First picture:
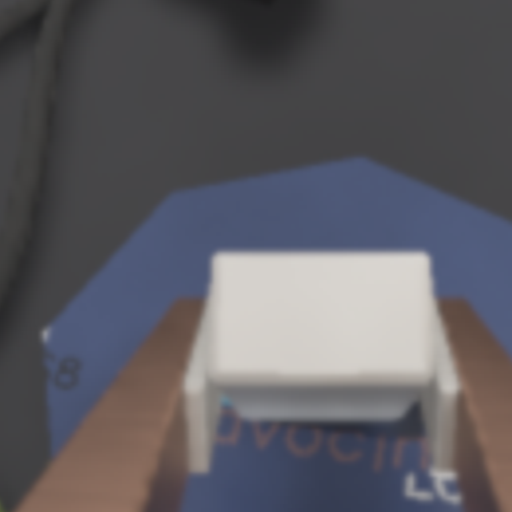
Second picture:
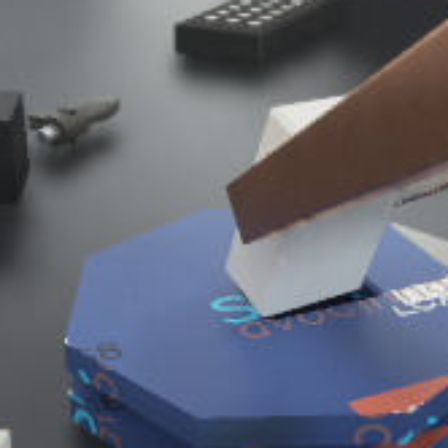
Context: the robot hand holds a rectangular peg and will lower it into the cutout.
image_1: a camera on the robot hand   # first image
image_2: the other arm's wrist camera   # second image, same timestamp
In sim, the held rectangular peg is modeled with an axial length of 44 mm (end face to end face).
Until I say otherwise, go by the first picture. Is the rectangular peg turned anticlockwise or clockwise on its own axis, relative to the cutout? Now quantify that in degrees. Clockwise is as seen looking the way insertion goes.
anticlockwise, 10°
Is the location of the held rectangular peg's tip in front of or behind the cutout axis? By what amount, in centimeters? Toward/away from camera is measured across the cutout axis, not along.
behind, 0.10 cm
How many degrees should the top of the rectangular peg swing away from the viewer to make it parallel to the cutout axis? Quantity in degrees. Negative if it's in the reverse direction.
20
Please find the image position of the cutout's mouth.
[346, 383]
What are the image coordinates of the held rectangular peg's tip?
[321, 371]
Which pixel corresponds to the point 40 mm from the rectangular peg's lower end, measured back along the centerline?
[321, 323]
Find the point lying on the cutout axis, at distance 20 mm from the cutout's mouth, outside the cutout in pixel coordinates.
[344, 322]
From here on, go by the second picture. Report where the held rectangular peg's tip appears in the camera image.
[292, 281]
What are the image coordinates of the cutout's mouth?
[309, 289]
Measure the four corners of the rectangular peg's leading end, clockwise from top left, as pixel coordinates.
[229, 272], [319, 248], [353, 289], [263, 316]
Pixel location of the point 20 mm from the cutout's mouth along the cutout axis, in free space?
[311, 207]
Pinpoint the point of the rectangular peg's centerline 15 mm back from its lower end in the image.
[309, 231]
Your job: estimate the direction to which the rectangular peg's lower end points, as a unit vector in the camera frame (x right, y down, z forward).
[-0.25, 0.73, 0.64]
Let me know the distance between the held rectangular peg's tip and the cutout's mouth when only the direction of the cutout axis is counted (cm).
0.30 cm
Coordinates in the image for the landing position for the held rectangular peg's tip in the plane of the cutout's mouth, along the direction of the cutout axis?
[292, 292]
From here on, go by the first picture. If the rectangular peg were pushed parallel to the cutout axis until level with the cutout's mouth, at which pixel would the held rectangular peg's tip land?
[321, 379]
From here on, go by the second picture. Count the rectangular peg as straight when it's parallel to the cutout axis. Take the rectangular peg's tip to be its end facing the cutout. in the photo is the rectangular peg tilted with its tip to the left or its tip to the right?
left
